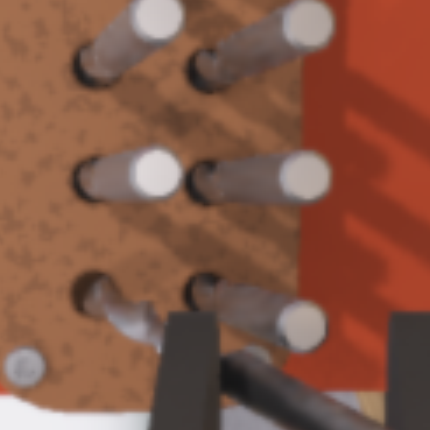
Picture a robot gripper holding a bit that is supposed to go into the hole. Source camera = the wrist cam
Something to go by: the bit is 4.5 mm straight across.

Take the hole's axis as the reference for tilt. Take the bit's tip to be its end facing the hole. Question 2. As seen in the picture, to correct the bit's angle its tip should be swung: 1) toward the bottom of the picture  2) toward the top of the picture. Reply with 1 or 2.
1
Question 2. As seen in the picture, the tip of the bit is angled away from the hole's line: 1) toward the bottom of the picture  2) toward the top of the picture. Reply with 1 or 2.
2
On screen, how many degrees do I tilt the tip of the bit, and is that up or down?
10°, down
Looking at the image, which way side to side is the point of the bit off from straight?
Left
